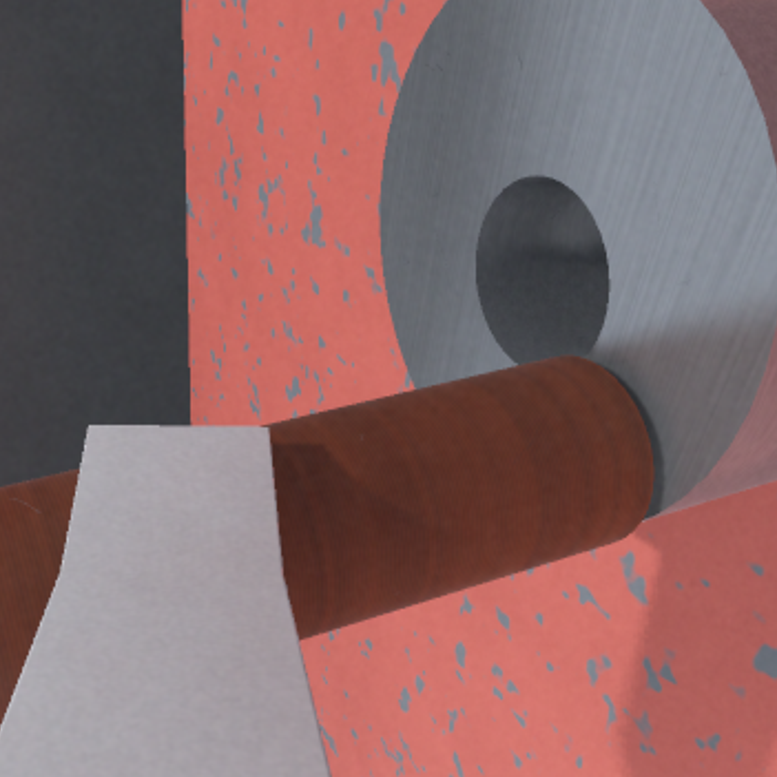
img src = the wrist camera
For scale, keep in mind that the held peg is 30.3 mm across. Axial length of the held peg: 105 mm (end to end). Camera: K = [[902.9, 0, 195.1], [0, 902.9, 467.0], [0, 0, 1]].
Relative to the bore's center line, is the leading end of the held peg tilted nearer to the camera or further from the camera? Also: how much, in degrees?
0°
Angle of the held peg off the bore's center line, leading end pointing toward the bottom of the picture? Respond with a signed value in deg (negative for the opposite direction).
0
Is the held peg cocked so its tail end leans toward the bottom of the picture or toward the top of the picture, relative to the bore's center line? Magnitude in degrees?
0°
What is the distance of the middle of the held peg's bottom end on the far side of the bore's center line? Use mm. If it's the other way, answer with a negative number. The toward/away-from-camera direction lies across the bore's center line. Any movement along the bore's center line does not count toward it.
-3.1
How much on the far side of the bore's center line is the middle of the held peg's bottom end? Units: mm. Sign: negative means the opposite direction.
-3.1
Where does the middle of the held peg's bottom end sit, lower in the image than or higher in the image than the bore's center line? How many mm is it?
Lower, 28.0 mm
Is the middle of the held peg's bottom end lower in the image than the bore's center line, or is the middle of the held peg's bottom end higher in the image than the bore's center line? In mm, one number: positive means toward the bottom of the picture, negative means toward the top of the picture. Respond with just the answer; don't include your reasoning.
28.0
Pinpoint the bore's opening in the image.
[535, 278]
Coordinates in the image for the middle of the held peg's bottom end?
[577, 450]
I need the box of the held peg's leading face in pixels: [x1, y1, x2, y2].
[514, 355, 653, 544]
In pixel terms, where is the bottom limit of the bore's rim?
[557, 374]
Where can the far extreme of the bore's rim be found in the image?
[479, 300]
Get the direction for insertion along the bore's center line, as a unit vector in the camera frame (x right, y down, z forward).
[0.93, -0.23, 0.28]
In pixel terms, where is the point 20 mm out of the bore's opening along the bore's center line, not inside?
[427, 300]
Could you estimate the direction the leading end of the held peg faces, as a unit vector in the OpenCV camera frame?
[0.93, -0.23, 0.28]
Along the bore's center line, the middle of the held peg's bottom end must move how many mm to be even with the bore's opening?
2.1 mm
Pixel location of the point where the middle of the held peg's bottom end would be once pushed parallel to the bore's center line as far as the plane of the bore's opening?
[588, 447]
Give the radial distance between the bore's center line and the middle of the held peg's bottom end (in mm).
28.2 mm
